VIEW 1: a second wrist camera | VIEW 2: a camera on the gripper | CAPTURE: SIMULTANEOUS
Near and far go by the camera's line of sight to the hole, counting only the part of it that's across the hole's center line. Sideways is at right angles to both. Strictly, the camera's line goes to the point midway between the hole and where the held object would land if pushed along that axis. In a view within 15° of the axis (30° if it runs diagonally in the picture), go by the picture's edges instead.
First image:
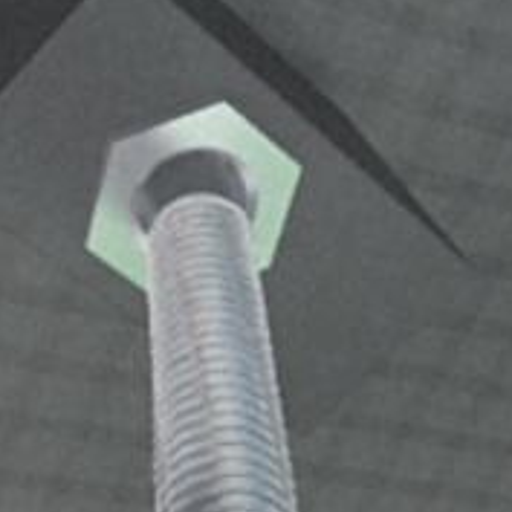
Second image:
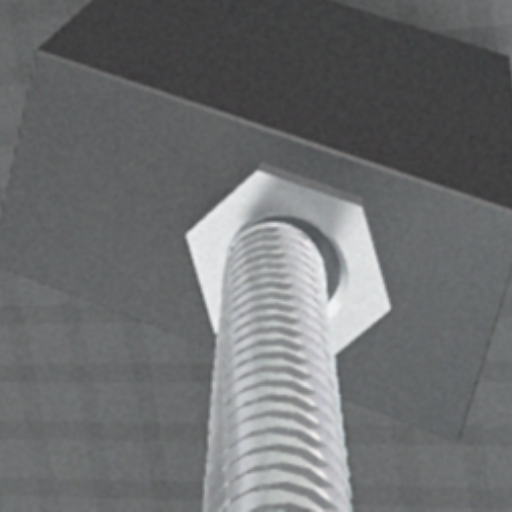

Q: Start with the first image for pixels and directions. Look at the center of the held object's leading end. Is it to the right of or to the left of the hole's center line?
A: left
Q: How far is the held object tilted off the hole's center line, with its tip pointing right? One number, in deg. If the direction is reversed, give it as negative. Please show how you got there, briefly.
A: Tip at (200, 238)
50 mm back along its center line: (219, 445)
If it were straight, that would be at (309, 440)
The difference has a component of 81.1 px left
At about 8.38 px/mm, that's 81.1 / 8.38 = 9.7 mm
Its back end leans asin(9.7 / 50) = 11° that way, so its tip points right
So: 11
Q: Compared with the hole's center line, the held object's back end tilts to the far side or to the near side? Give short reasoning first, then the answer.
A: Tip at (200, 238)
50 mm back along its center line: (219, 445)
If it were straight, that would be at (309, 440)
The difference has a component of 31.6 px to the near side
At about 6.29 px/mm, that's 31.6 / 6.29 = 5.0 mm
Its back end leans asin(5.0 / 50) = 6° that way, so its tip points to the far side
So: near side
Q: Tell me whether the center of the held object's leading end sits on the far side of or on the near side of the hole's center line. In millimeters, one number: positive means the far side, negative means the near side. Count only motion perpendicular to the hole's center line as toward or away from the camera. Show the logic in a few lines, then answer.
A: The first image: tip at (200, 238), hole at (194, 207)
The second image: tip at (273, 269), hole at (286, 271)
Let g be the gap along the axis, d the offset away from the first image's camera, and s the offset to the right in the first image
s ≈ -1.4 mm
In the first image it looks 4.5 mm out along the axis: 0.53 g + 0.85 d + 0.01 s = 4.5
In the second image it looks 0.5 mm out along the axis: 0.56 g - 0.27 d + 0.79 s = 0.5
Solving: g = 4.2 mm, d = 2.7 mm
So: 2.7
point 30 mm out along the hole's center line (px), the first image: (252, 312)
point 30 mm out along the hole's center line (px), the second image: (247, 404)
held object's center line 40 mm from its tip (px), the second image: (276, 440)
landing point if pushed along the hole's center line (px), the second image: (277, 254)
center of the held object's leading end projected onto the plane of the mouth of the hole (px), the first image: (193, 225)
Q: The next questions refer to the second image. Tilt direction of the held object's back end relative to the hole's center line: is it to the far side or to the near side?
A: near side
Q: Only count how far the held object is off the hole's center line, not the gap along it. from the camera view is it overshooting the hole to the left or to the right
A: to the left
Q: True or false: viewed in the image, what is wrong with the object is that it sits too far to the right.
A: False
